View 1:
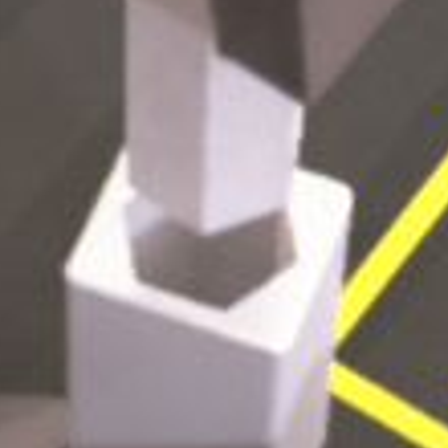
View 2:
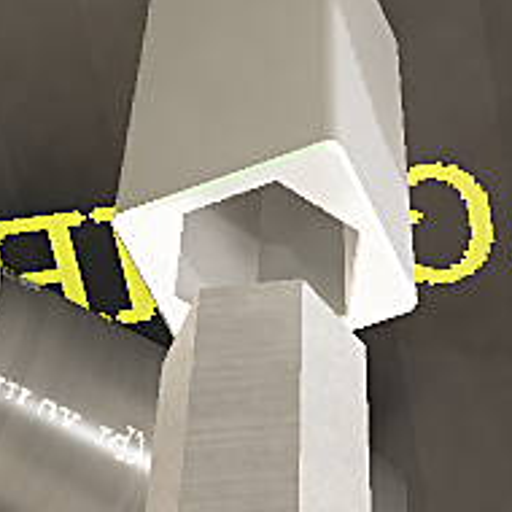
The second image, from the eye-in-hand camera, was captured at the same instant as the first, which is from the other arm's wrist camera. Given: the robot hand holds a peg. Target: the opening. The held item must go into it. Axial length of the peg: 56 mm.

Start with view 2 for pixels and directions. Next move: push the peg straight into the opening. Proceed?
Not yet. Twist the peg 15.7° anticlockwise, as seen from its back end. Then slide it straight in.
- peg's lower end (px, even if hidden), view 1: x=213, y=162
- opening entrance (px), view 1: x=209, y=229
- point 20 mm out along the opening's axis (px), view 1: x=216, y=74
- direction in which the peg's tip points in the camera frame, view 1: [-0.01, 0.55, 0.83]
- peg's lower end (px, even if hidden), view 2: x=263, y=347
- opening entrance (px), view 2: x=265, y=266
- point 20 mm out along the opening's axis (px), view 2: x=257, y=462
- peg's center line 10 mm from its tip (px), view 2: x=259, y=452
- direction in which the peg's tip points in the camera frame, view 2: [0.04, -0.42, 0.91]
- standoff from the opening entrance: 9.1 mm
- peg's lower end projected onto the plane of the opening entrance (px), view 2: x=267, y=266
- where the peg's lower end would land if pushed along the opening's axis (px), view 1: x=210, y=230
